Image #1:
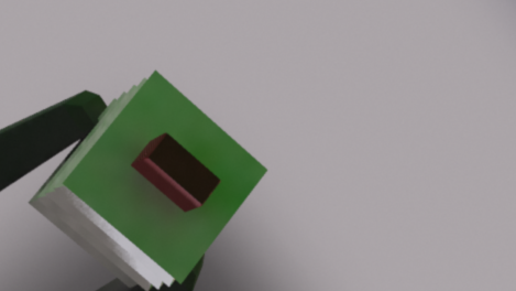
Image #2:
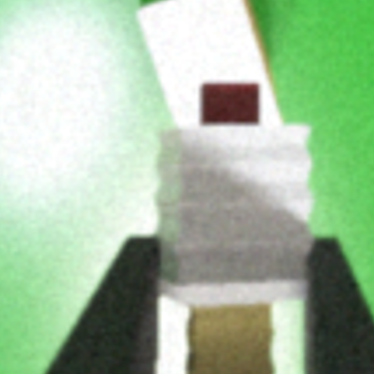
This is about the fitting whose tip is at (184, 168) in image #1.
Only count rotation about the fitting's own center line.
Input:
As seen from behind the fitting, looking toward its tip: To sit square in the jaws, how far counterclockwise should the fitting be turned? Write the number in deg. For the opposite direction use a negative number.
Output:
15.8
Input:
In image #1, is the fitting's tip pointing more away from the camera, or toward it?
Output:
toward
